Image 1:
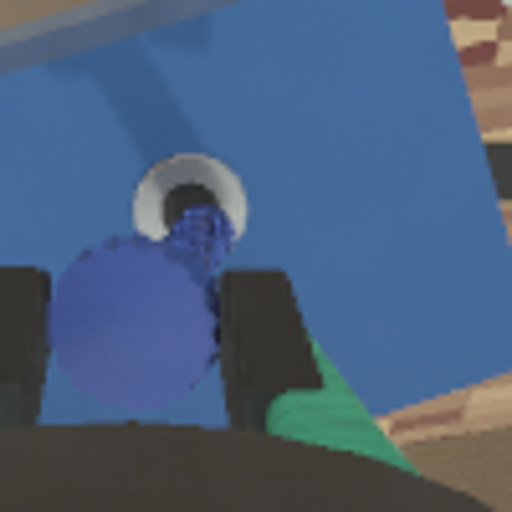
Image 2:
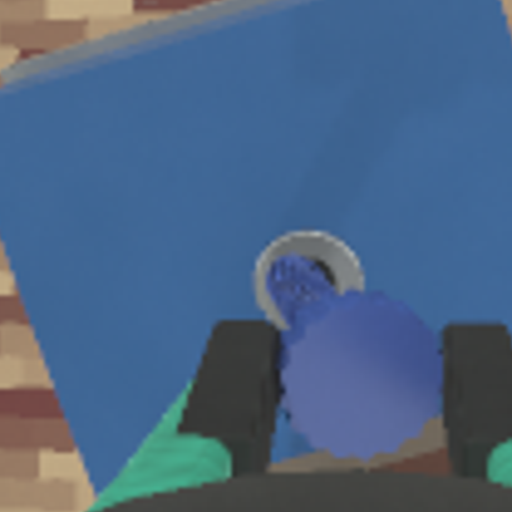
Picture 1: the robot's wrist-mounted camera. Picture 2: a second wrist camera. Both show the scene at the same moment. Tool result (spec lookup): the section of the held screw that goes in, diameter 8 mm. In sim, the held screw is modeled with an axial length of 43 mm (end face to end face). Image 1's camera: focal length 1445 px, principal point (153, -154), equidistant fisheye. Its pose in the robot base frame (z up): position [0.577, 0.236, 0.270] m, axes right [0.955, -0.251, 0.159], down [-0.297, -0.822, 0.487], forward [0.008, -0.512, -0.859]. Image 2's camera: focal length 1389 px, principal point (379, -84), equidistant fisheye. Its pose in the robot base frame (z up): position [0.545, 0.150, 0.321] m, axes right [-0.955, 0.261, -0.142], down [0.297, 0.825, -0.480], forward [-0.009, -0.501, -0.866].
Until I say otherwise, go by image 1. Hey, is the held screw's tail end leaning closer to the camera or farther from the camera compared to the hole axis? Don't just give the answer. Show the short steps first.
Leading end at (206, 231)
30 mm back along its center line: (157, 295)
If it were straight, that would be at (218, 300)
The difference has a component of 12.0 px closer to the camera
At about 8.12 px/mm, that's 12.0 / 8.12 = 1.5 mm
Its tail end leans asin(1.5 / 30) = 3° that way, so its leading end points farther from the camera
Final answer: Closer

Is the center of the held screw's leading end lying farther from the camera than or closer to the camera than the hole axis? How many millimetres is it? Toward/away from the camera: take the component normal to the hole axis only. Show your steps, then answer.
Image 1: leading end at (206, 231), hole at (190, 211)
Image 2: leading end at (292, 279), hole at (308, 285)
Let g be the gap along the axis, d the offset away from image 1's camera, and s the offset to the right in image 1
s ≈ 1.8 mm
In image 1 it looks 3.0 mm out along the axis: 0.26 g + 0.97 d - 0.02 s = 3.0
In image 2 it looks -0.4 mm out along the axis: 0.27 g - 0.92 d + 0.29 s = -0.4
Solving: g = 3.8 mm, d = 2.1 mm
Final answer: Farther, 2.1 mm

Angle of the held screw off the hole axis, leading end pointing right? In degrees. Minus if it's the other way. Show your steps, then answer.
Leading end at (206, 231)
30 mm back along its center line: (157, 295)
If it were straight, that would be at (218, 300)
The difference has a component of 60.4 px left
At about 8.69 px/mm, that's 60.4 / 8.69 = 7.0 mm
Its tail end leans asin(7.0 / 30) = 13° that way, so its leading end points right
Final answer: 13
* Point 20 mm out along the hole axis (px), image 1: (195, 252)
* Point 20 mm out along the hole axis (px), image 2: (302, 325)
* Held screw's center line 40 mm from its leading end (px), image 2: (358, 373)
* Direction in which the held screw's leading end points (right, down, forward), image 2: [-0.25, -0.02, 0.97]
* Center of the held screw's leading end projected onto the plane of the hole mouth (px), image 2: (293, 272)
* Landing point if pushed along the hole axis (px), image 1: (205, 224)
